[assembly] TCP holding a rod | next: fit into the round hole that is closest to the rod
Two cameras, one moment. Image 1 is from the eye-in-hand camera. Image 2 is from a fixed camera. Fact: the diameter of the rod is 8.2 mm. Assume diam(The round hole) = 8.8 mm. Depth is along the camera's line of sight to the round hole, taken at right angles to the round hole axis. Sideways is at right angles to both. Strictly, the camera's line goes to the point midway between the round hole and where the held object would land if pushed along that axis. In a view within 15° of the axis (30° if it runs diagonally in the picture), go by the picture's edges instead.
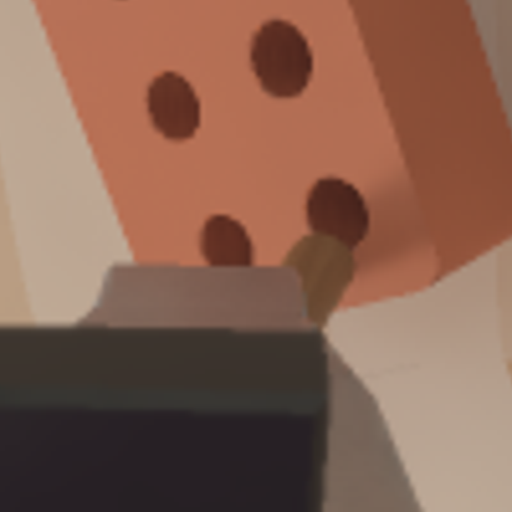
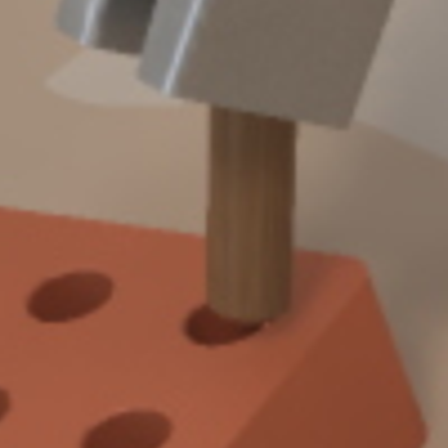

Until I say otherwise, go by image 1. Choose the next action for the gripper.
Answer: Tilt the rod's tail end 14 deg toward the top of the picture and 15 deg further from the camera, pivoting on its tip. Move the rod 4 mm toward the top of the picture and 2 mm nearer to the camera. Then push it straight in.
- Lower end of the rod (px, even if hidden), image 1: (323, 261)
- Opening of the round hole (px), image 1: (335, 214)
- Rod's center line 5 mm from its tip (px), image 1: (311, 279)
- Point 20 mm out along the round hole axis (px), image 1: (226, 269)
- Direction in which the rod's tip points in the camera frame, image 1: [0.40, -0.54, 0.74]
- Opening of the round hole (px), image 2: (227, 317)
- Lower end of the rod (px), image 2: (248, 311)
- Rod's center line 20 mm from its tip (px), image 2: (253, 128)
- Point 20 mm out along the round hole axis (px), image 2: (161, 154)
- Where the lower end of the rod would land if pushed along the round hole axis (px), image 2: (257, 332)
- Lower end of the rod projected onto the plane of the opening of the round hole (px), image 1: (337, 253)
